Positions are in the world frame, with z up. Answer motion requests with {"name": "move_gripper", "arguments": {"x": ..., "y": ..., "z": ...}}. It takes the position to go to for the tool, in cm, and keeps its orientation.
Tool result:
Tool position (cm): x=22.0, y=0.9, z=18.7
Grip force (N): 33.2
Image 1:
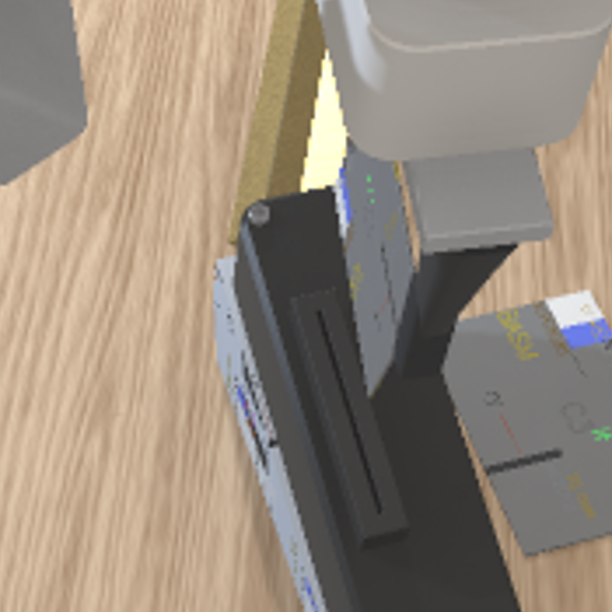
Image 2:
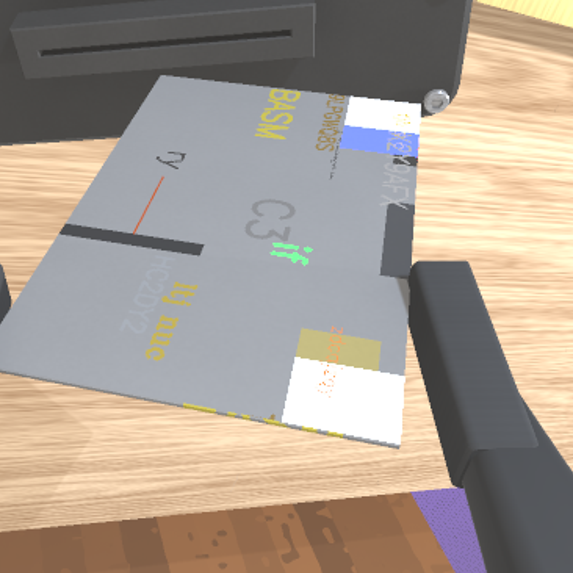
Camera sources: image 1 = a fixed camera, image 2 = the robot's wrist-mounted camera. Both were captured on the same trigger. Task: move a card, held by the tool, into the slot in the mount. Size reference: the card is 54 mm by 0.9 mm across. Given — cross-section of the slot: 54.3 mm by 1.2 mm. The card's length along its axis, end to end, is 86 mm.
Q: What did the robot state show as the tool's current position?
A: x=22.0, y=0.9, z=18.7
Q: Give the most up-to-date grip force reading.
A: 33.2 N
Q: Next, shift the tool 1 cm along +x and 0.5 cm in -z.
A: {"name": "move_gripper", "arguments": {"x": 23.0, "y": 0.9, "z": 18.2}}
